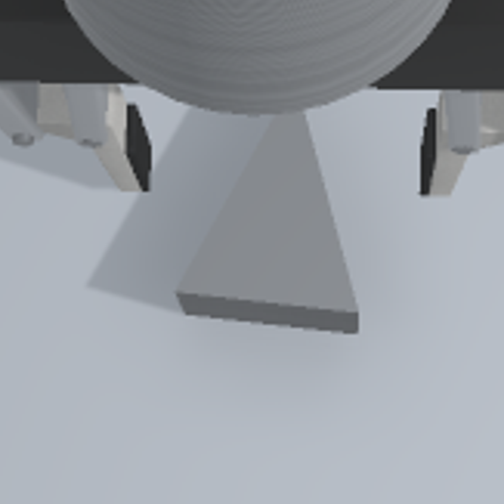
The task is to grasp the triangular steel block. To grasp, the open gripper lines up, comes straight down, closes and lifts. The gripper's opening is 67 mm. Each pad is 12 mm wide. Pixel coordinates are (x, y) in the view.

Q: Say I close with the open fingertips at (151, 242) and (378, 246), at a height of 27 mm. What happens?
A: It's held firmly, and lifts cleanly.
